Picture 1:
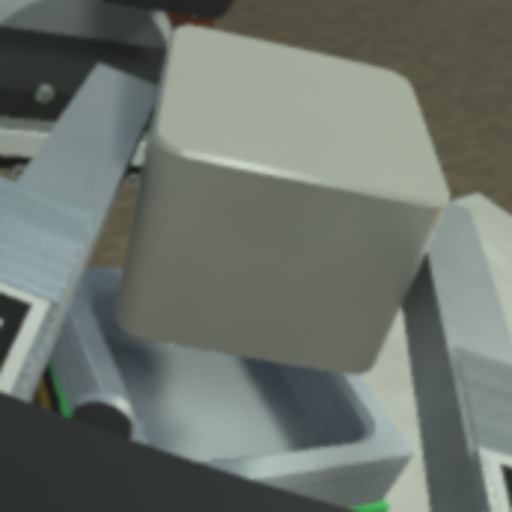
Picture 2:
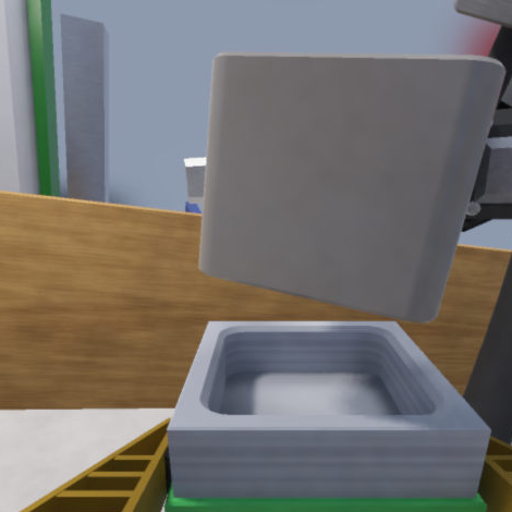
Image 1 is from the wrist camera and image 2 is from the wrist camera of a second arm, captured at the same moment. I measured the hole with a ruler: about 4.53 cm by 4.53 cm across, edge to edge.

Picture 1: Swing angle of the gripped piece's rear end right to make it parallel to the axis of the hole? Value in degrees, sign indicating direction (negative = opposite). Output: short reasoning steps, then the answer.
Leading end at [246, 274]
30 mm back along its center line: [290, 133]
If it were straight, that would be at [308, 133]
The difference has a component of 15.8 px left
At about 6.16 px/mm, that's 15.8 / 6.16 = 2.6 mm
Its rear end leans asin(2.6 / 30) = 5° that way, so its leading end points right
Answer: 5
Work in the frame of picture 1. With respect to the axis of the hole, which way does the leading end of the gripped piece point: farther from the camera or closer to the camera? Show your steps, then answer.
If it were straight, the gripped piece would be seen about 57° from end-on
It's seen about 52° from end-on
Its rear end leans 57 - 52 = 5° closer to the camera, so its leading end points farther from the camera
Answer: farther
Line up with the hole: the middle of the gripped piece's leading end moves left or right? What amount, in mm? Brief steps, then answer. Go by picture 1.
Leading end at [246, 274], hole at [229, 360]
Gap along the axis ≈ 20.2 mm
Pushed straight in, it lands at [211, 355]
Its miss has a component of 18.7 px left
Scale that way ≈ 5.22 px/mm
Offset = 18.7 / 5.22 = 3.6 mm
Answer: right, 3.6 mm
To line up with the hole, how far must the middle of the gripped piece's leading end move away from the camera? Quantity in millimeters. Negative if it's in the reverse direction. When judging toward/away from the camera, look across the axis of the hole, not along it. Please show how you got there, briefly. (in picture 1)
Picture 1: leading end at [246, 274], hole at [229, 360]
Picture 2: leading end at [332, 278], hole at [312, 360]
Let g be the gap along the axis, d the offset away from picture 1's camera, and s the offset to the right in picture 1
s ≈ -3.6 mm
In picture 1 it looks 15.3 mm out along the axis: 0.79 g + 0.62 d + 0.01 s = 15.3
In picture 2 it looks 17.9 mm out along the axis: 0.91 g - 0.35 d + 0.22 s = 17.9
Solving: g = 20.2 mm, d = -1.0 mm
Answer: 1.0
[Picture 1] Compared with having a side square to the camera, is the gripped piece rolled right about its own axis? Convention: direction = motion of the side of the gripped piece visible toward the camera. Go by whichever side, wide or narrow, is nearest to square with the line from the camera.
yes
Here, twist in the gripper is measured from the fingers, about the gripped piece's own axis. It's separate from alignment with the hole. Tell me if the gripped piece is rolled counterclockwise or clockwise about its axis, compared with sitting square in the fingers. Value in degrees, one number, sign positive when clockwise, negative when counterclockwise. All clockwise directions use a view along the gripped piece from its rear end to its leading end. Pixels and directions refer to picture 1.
-6
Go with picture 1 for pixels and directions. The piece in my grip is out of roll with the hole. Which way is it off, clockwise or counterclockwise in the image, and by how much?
Clockwise, by 24°.
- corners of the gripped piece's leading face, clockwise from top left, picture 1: [140, 186], [349, 227], [373, 377], [115, 333]
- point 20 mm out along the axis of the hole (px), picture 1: [265, 281]
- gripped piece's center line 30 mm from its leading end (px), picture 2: [360, 125]
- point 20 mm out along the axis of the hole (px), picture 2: [315, 277]
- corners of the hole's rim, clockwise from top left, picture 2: [225, 327], [382, 327], [446, 410], [203, 410]
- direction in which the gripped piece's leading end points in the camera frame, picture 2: [-0.12, 0.93, 0.34]
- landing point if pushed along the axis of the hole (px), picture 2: [327, 362]
